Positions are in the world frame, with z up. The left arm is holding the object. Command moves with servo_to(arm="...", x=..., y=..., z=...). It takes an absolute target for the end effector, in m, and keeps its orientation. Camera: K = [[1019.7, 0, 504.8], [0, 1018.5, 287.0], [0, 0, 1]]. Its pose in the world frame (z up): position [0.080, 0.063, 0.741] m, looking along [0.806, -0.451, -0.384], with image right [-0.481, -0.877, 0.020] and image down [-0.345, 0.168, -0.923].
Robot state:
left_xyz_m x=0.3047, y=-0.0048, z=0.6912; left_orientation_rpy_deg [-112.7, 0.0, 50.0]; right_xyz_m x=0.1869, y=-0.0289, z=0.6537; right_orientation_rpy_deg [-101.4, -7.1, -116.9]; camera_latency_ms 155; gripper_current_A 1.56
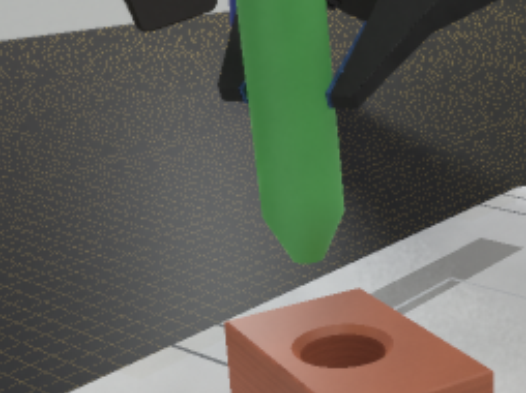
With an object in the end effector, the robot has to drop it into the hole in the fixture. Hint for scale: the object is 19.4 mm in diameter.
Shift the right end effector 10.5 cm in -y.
servo_to(arm="right", x=0.1869, y=-0.1339, z=0.6537)
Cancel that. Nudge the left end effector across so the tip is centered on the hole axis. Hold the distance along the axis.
servo_to(arm="left", x=0.2992, y=-0.0106, z=0.6912)
